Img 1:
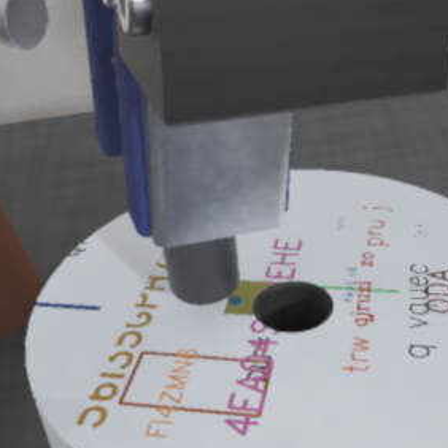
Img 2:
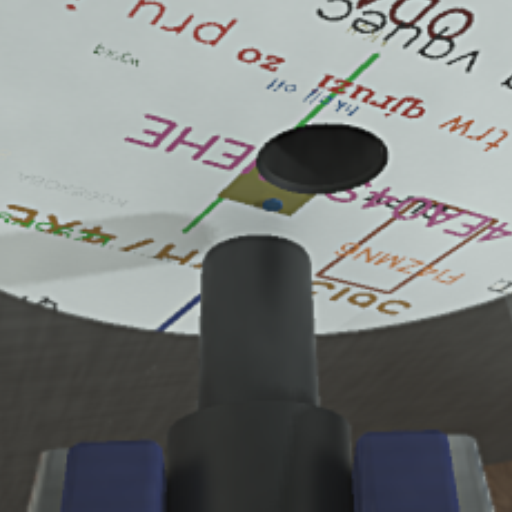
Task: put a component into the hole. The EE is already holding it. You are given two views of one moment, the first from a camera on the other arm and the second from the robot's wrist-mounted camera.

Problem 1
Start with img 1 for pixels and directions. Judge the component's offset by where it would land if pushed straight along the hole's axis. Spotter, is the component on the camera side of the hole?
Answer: No
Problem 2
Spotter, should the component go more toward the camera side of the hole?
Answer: Yes
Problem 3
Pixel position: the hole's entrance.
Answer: [293, 305]
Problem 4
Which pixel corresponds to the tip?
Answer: [205, 283]
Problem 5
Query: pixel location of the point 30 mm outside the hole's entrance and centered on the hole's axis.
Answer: [283, 133]
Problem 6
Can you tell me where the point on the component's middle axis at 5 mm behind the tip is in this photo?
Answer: [201, 258]
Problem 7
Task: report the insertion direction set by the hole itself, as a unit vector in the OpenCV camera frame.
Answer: [0.07, 0.83, 0.55]
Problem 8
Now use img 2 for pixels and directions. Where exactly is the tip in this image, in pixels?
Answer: [256, 259]
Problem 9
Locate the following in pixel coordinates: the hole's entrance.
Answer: [322, 160]
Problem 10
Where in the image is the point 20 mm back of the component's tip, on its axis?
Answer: [259, 479]
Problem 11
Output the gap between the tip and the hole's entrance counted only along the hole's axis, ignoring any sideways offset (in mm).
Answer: 4 mm
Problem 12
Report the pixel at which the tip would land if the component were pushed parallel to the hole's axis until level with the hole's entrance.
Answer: [255, 224]
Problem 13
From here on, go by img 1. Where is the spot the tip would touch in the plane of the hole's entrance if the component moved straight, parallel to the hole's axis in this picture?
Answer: [208, 302]
